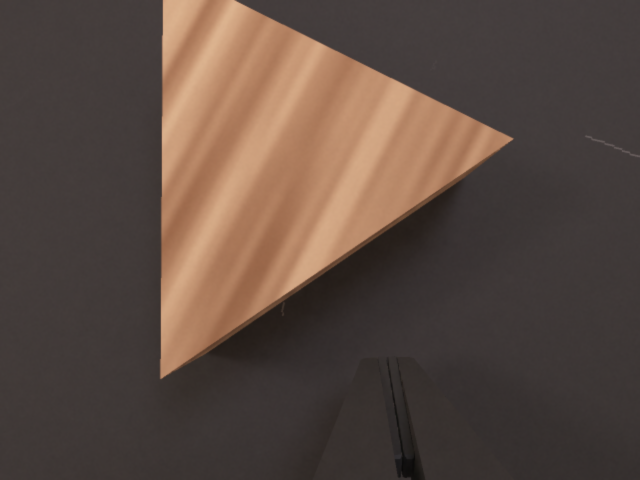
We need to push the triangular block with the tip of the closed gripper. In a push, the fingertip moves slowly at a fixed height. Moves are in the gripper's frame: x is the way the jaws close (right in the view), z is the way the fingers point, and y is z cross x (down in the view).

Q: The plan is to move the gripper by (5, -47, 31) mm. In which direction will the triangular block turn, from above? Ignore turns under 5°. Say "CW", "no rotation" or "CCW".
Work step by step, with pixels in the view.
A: The push goes from (386, 365) to (401, 62).
In the view, it goes mostly up.
The center of mass is at (286, 176).
The push's line passes right of the center of mass.
Pushing up, right of the center of mass, turns it counterclockwise.
Answer: CCW
